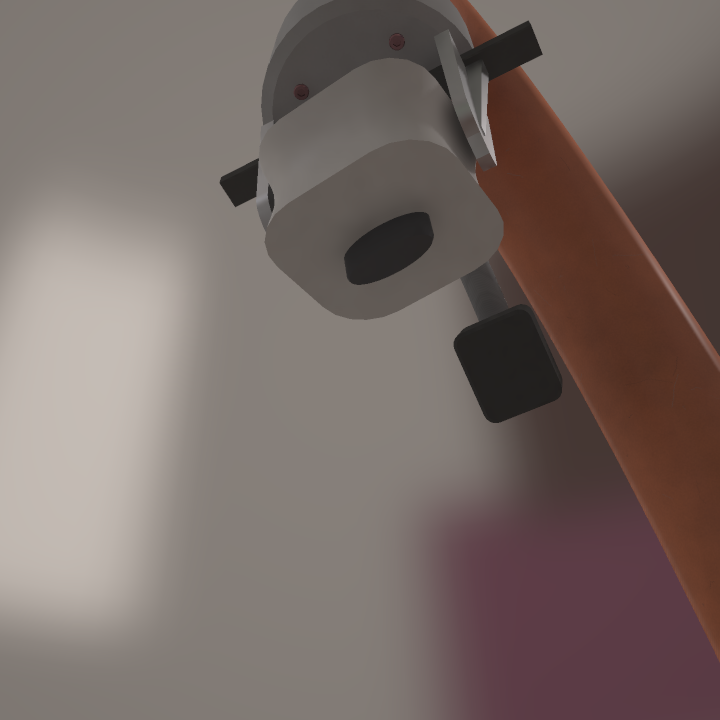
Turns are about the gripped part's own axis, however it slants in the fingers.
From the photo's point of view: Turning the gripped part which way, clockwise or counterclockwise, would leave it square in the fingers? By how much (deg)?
Clockwise, 8°

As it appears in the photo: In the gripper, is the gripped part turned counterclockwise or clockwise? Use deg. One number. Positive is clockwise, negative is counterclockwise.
-8
